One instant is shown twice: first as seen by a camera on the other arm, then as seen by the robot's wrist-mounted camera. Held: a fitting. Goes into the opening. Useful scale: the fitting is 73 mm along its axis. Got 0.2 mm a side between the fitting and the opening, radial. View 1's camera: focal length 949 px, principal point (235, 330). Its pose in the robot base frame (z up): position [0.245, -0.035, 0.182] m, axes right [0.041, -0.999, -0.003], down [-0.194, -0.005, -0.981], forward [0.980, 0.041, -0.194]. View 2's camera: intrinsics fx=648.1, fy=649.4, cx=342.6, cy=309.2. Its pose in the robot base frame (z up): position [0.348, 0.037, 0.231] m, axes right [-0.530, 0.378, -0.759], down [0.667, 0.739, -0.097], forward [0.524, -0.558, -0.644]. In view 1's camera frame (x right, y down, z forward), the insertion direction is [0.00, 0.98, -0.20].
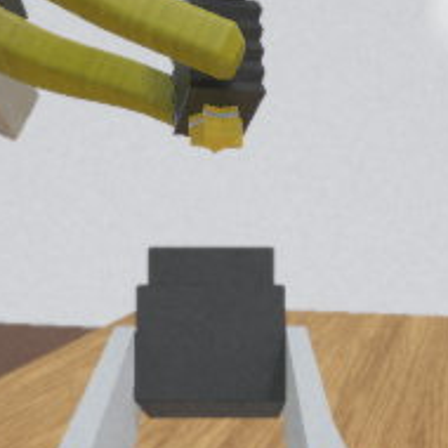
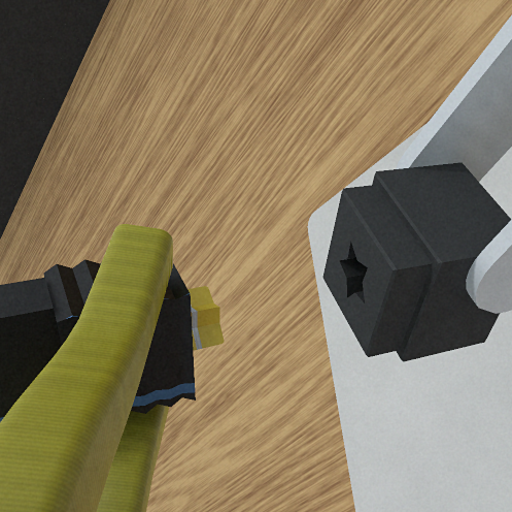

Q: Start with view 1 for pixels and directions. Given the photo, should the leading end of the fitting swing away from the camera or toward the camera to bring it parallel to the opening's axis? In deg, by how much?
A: 0.2° toward
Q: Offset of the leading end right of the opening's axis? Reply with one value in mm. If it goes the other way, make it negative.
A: 0.8
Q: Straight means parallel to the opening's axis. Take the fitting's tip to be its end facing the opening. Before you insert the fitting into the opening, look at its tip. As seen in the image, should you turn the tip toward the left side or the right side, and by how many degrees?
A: The left side, 2.2 degrees
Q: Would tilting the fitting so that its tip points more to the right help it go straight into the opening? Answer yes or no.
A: no
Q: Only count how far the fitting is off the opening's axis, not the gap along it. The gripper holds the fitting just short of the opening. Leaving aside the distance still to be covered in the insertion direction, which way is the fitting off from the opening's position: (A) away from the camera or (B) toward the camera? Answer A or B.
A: A
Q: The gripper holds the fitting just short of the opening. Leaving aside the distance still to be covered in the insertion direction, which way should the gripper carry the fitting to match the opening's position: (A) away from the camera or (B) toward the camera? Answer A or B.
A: B
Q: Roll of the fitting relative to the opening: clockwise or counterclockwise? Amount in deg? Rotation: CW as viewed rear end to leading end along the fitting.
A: 11.5° counterclockwise
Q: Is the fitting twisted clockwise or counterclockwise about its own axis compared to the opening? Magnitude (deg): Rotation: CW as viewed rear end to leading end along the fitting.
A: 11.5° counterclockwise
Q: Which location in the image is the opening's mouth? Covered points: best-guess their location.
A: (212, 263)
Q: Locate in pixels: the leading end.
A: (218, 143)
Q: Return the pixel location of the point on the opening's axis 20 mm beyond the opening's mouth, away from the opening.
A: (213, 146)
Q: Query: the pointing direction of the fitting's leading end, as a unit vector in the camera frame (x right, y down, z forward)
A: [0.04, 0.98, -0.19]
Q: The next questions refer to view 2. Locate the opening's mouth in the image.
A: (353, 274)
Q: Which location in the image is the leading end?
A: (214, 317)
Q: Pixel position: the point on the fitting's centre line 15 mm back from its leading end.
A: (113, 338)
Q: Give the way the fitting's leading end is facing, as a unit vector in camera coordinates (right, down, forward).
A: [0.88, -0.20, 0.42]
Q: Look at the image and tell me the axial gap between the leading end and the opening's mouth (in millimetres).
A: 22.6
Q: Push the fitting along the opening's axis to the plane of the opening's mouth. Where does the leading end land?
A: (346, 292)
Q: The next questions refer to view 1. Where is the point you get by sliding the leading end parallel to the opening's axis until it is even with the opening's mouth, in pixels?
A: (217, 271)
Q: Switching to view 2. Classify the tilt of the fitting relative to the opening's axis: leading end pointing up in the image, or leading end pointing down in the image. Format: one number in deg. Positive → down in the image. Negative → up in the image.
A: -1.5
